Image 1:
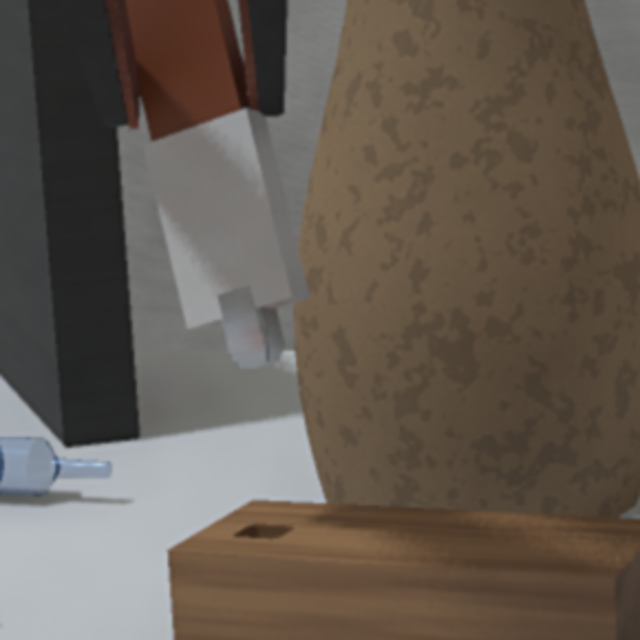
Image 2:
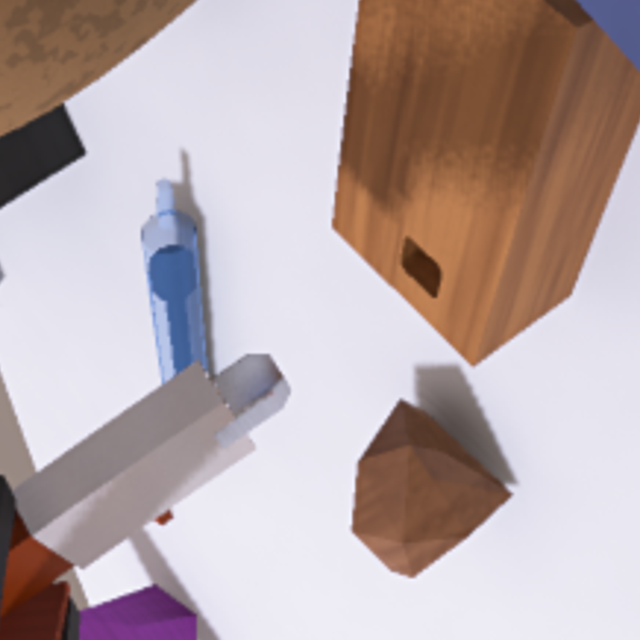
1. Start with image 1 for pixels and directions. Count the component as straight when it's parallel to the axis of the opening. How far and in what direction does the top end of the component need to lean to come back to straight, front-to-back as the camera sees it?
15.4° toward the camera

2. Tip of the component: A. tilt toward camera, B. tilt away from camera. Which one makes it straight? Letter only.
B

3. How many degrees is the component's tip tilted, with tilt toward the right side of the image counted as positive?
10.1°

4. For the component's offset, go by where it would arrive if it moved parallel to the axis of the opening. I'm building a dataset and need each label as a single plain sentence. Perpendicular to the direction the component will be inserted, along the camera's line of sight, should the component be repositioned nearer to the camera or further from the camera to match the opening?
It should be repositioned further from the camera.

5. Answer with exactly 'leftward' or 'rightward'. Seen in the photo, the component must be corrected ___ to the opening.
leftward
